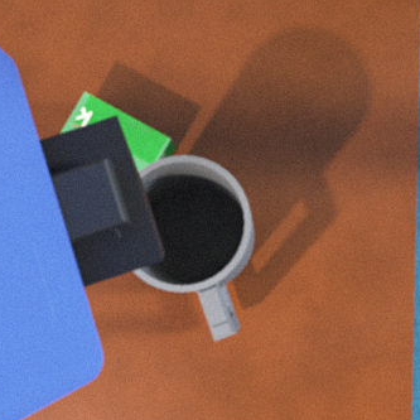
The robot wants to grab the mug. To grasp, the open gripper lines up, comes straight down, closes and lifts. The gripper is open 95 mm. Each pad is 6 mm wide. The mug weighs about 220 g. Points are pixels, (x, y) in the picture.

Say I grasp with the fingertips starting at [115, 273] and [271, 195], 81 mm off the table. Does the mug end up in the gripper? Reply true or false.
true
